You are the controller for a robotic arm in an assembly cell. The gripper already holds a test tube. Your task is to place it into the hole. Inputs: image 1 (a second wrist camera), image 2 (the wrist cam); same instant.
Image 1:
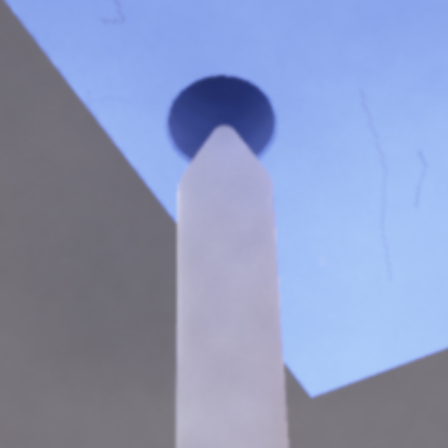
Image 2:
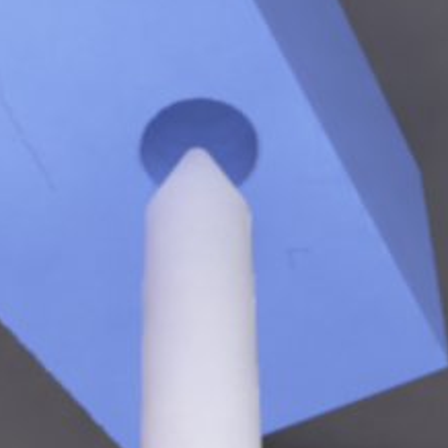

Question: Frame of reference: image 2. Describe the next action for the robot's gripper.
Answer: It's lined up and straight, so guide it straight in.
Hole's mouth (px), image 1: (221, 125)
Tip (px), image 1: (224, 135)
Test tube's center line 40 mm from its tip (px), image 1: (232, 438)
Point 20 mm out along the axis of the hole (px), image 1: (224, 261)
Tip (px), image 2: (196, 159)
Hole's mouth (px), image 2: (199, 153)
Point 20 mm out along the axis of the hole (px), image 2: (202, 303)
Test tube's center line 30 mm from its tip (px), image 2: (200, 397)
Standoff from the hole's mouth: 1 mm
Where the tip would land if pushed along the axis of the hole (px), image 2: (196, 150)
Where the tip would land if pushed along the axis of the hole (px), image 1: (224, 128)
